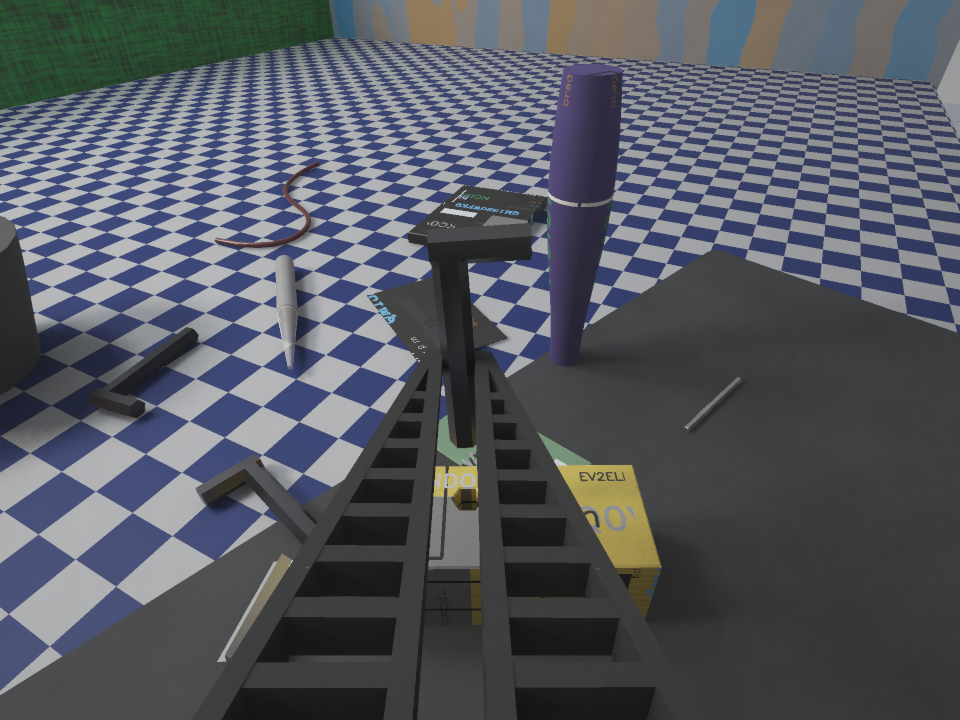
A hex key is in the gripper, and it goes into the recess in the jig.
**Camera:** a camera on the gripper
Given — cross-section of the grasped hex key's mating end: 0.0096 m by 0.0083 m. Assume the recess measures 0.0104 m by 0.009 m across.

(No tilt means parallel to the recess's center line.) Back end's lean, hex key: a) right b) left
b
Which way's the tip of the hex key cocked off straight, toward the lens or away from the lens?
Toward
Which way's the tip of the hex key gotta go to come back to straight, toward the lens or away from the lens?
Away
